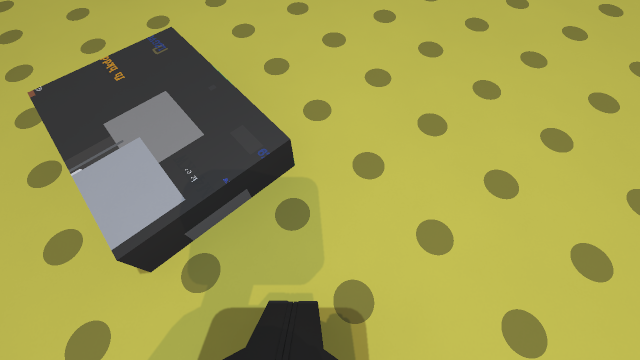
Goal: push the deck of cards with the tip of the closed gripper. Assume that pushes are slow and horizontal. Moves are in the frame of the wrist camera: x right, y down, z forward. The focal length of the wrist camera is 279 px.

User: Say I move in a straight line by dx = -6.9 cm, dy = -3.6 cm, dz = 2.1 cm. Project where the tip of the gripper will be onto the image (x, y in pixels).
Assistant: (125, 205)

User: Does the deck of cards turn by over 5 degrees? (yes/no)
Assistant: yes
